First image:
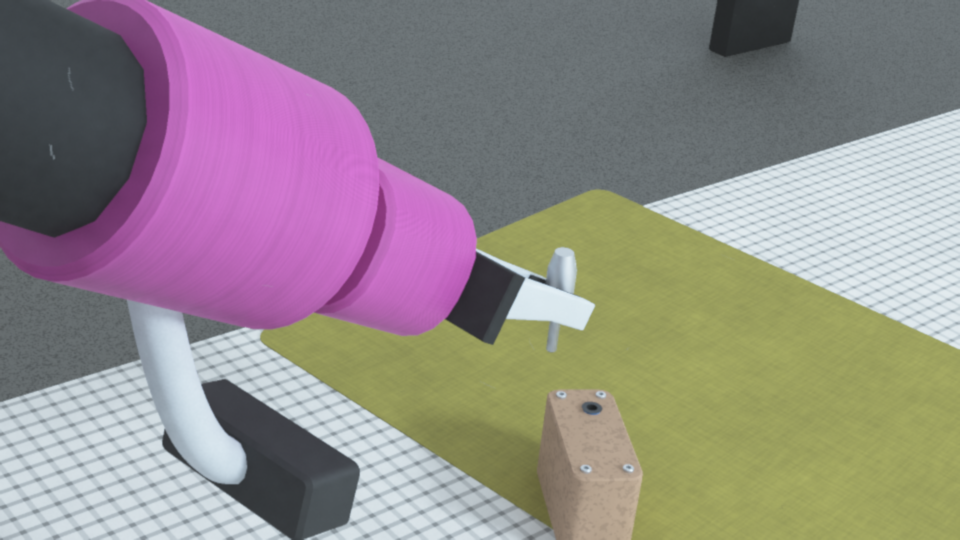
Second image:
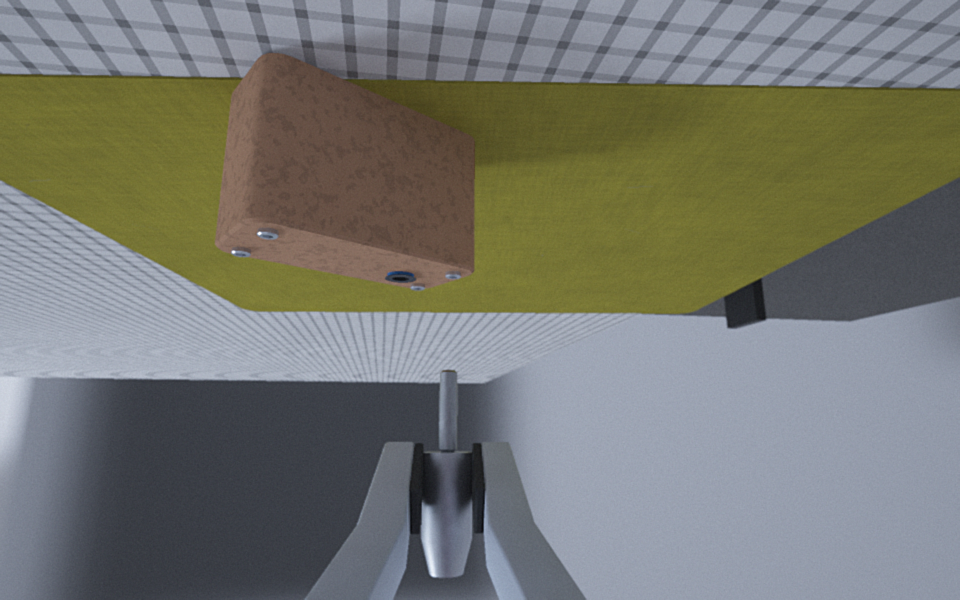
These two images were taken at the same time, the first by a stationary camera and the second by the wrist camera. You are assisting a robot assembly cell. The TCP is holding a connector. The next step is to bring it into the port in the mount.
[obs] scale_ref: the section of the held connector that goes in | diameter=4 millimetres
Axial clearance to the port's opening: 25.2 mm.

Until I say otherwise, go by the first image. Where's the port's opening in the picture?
(592, 407)

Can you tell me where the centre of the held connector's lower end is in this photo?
(551, 350)

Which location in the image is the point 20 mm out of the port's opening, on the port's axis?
(598, 364)

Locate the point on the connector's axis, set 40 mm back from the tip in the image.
(563, 258)

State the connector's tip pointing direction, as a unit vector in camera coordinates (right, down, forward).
[-0.09, 0.87, 0.48]

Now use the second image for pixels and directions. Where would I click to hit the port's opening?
(400, 278)

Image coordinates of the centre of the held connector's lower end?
(448, 370)

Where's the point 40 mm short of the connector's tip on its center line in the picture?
(446, 559)

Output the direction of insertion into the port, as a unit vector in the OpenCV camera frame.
[0.00, -0.97, 0.22]

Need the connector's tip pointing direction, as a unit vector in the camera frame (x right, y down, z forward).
[0.00, -0.97, 0.22]

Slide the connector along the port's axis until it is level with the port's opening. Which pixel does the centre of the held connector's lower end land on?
(450, 264)

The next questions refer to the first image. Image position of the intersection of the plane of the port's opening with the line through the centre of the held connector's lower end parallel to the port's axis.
(543, 405)

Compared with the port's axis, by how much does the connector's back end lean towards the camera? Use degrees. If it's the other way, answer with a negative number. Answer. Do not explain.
0

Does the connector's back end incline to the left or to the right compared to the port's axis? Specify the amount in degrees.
0°

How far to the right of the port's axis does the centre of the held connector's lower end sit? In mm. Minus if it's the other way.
-18.7

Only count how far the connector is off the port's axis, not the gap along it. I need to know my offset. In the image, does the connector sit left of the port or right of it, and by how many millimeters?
Left of it, 18.7 mm

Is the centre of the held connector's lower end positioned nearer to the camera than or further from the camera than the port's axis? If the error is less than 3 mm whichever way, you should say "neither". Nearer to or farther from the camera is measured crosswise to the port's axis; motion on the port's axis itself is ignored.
nearer

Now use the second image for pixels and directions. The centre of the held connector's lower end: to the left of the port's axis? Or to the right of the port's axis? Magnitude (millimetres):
right, 12.2 mm

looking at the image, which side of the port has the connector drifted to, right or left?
right
